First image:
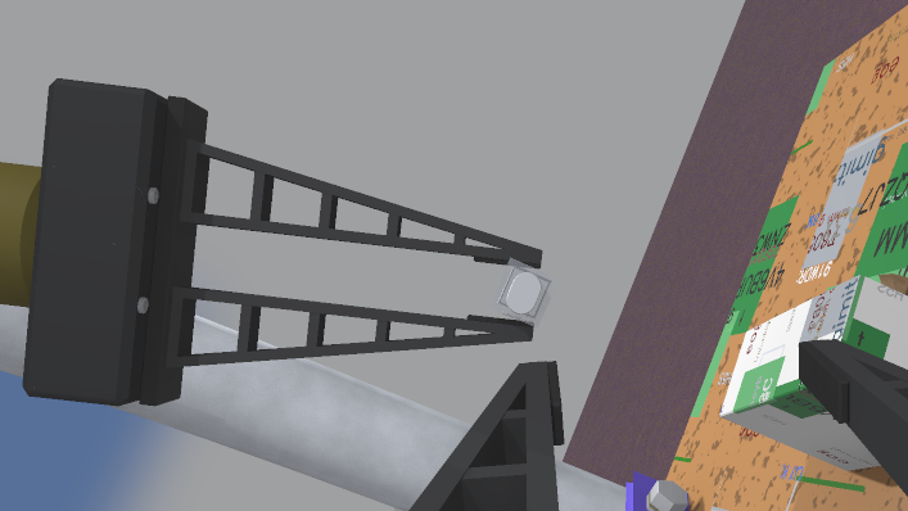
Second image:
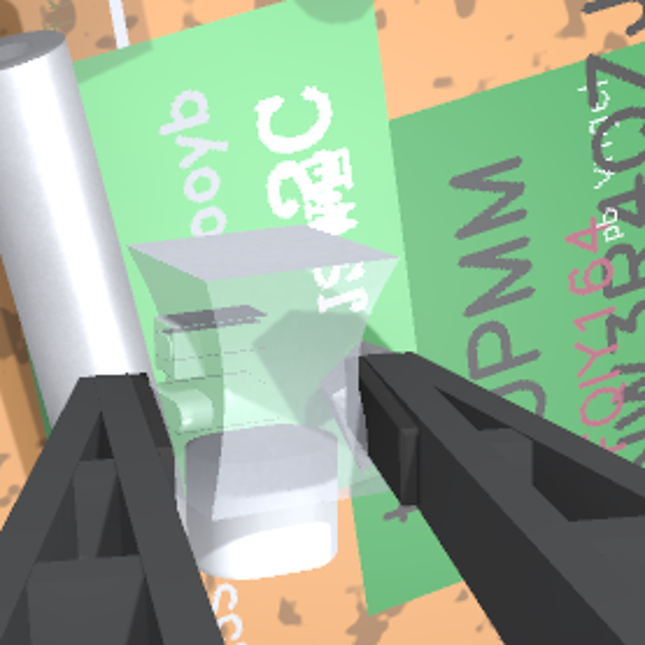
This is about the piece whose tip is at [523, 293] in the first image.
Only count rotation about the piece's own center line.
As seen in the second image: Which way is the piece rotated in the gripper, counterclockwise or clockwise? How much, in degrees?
17° counterclockwise

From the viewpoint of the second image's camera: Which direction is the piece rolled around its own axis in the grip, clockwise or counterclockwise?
Counterclockwise
